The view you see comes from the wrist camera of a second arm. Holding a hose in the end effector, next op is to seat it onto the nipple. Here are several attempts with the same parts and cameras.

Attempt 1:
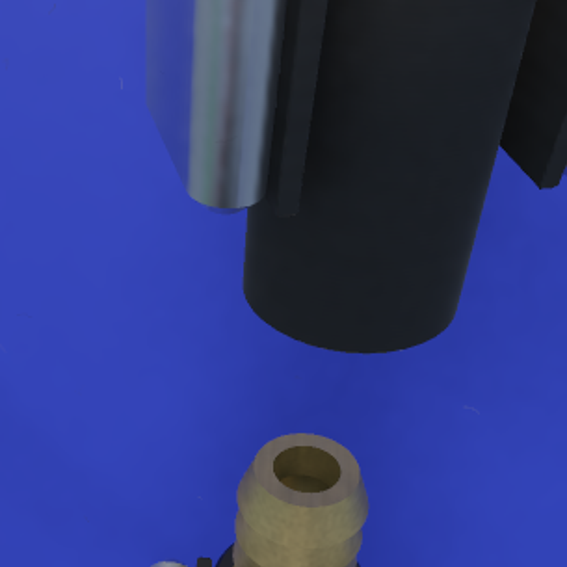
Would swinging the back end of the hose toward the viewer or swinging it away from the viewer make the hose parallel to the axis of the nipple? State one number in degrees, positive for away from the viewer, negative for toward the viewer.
0

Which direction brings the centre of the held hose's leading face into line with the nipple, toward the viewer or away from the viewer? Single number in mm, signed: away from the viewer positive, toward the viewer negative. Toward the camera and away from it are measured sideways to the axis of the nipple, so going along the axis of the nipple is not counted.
1

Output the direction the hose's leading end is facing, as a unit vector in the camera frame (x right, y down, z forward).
[-0.03, 0.74, 0.68]

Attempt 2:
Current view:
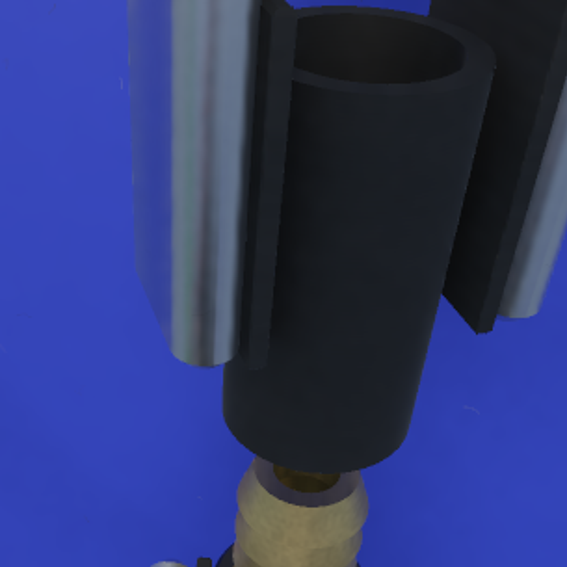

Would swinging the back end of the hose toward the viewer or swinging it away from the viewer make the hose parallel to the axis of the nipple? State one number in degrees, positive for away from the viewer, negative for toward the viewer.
0

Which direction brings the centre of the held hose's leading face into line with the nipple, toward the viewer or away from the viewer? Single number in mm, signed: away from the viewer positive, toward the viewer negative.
0

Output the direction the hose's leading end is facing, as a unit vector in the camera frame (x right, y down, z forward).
[-0.03, 0.74, 0.68]

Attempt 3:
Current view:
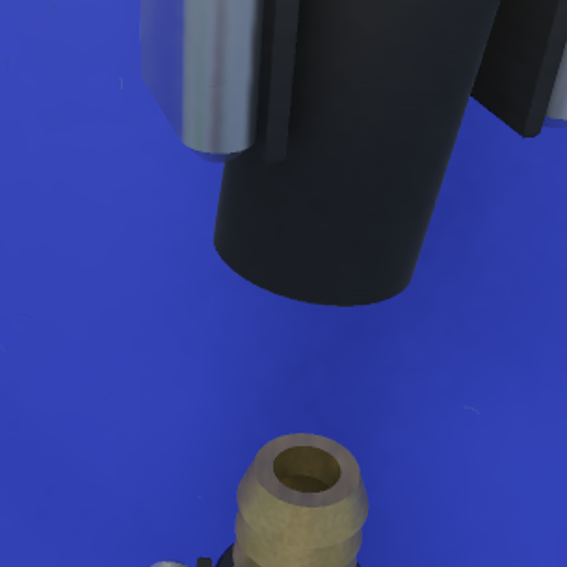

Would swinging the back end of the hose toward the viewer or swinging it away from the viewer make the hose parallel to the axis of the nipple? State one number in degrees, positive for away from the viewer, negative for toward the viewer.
-3

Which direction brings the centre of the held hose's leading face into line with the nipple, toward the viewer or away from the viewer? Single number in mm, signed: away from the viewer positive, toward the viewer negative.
-5

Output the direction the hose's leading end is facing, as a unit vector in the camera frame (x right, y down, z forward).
[-0.14, 0.76, 0.64]

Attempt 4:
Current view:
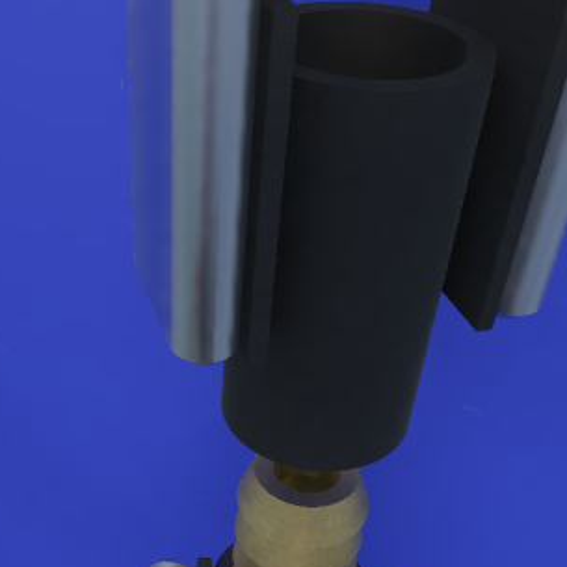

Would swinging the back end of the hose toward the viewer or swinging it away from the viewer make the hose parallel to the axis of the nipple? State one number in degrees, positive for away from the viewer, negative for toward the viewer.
0

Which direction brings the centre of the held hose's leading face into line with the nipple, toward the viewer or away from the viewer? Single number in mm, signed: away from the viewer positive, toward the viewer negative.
0

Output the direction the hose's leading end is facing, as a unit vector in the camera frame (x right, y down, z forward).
[-0.04, 0.74, 0.68]

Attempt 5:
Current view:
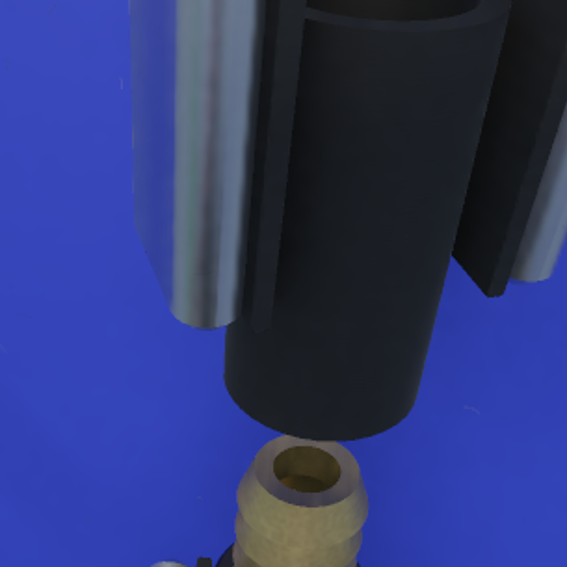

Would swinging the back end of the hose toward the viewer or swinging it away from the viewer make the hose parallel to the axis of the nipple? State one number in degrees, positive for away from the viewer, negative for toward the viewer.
0

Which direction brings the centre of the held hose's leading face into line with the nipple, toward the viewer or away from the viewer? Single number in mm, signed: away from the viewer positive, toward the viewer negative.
0

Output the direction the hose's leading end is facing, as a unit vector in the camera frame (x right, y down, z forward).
[-0.04, 0.74, 0.68]

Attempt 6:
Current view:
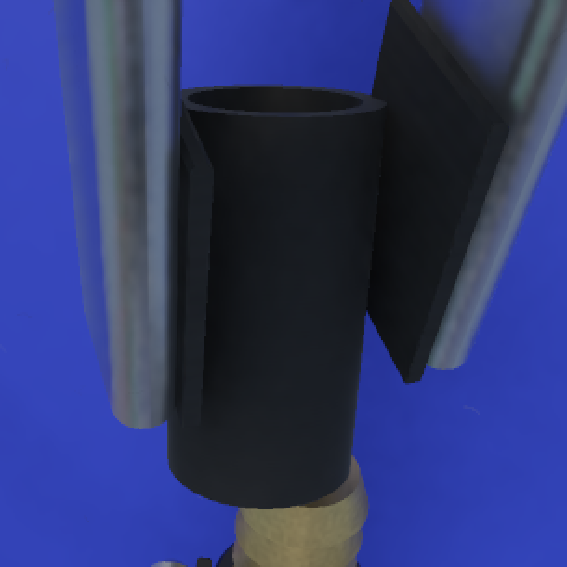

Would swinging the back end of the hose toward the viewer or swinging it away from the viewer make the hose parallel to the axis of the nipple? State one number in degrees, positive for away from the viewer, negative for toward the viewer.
-14

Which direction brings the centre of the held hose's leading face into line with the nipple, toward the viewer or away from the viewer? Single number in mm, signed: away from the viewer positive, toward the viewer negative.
2

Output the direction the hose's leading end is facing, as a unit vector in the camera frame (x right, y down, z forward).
[-0.01, 0.88, 0.48]

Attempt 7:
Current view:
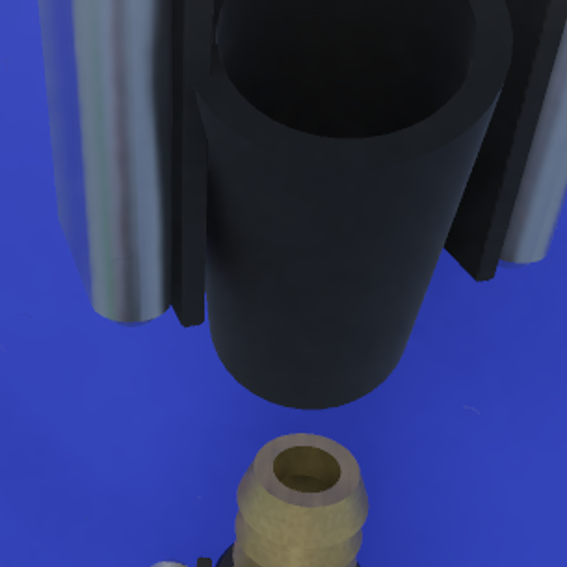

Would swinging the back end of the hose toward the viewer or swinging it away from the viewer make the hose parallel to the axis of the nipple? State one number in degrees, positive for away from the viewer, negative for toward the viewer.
28

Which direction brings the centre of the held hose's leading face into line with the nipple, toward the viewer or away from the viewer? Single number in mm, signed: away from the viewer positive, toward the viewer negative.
-2

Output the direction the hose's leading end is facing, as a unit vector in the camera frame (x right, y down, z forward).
[0.04, 0.33, 0.94]

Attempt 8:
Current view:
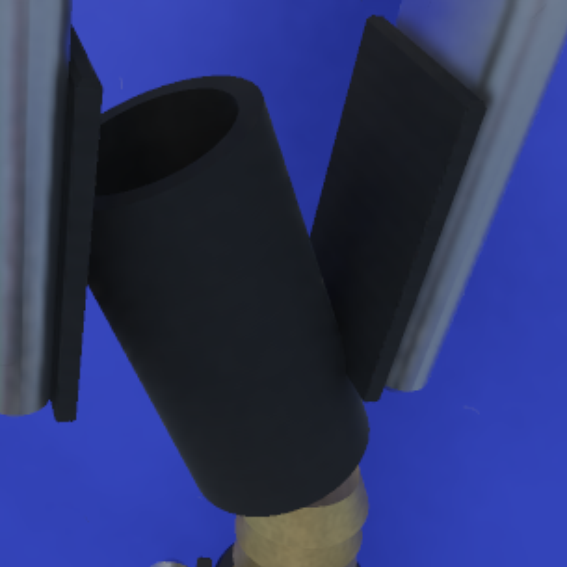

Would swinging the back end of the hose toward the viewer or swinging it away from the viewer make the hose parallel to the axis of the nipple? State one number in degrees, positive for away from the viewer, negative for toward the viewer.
5

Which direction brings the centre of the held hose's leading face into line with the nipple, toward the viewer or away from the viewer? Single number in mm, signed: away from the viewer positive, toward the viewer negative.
1

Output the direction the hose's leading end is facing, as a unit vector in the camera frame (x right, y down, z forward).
[0.34, 0.67, 0.66]
